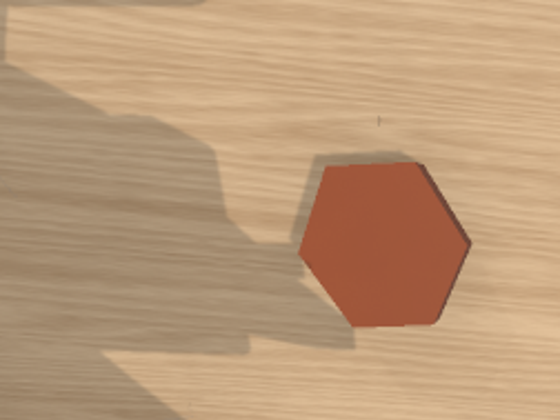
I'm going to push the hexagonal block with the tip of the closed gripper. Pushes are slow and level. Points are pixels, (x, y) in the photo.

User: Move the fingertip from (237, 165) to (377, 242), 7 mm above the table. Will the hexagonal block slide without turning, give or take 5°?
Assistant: Yes
